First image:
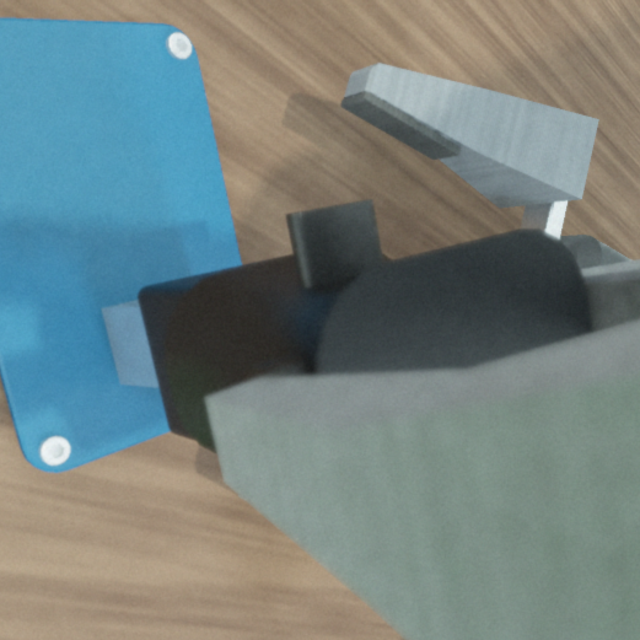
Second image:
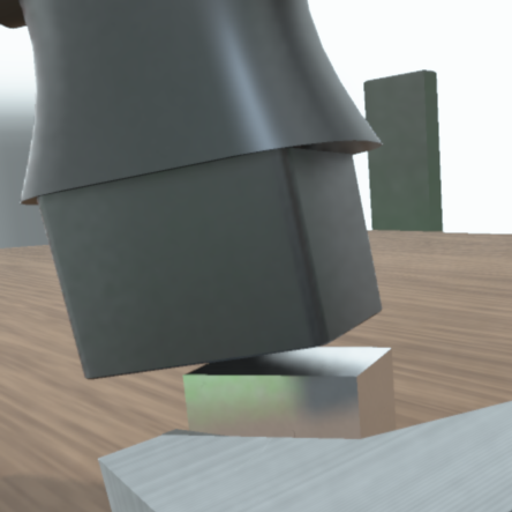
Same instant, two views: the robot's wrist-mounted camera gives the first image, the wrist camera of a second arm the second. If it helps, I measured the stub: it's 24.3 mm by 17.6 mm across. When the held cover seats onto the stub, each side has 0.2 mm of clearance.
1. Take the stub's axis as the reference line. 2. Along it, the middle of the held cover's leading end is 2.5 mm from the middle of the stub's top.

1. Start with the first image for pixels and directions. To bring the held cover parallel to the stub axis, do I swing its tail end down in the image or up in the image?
up
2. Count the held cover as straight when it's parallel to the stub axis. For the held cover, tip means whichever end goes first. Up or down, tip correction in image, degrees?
Down 2°
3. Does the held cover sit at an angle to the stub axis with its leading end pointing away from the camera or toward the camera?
away
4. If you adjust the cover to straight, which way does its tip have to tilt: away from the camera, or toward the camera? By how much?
Toward the camera, 8 degrees
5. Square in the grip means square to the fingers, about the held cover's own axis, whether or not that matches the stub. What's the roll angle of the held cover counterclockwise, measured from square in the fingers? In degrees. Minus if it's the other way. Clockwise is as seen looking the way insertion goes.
0
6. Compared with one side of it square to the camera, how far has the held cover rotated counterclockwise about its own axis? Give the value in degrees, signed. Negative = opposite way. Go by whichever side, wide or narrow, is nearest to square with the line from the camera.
19
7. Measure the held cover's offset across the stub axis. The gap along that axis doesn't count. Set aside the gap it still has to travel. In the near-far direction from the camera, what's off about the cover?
It's too near the camera.
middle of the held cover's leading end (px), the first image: (239, 340)
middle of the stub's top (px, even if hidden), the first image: (261, 333)
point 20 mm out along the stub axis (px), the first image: (327, 333)
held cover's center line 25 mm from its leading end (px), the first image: (308, 345)
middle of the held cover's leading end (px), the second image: (246, 342)
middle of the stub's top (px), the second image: (293, 360)
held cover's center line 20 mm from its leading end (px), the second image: (214, 202)
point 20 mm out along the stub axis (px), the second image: (281, 218)
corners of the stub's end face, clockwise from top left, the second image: (182, 375), (241, 347), (391, 347), (356, 376)
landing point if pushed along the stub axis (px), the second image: (247, 359)
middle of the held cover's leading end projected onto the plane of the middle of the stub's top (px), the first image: (231, 339)
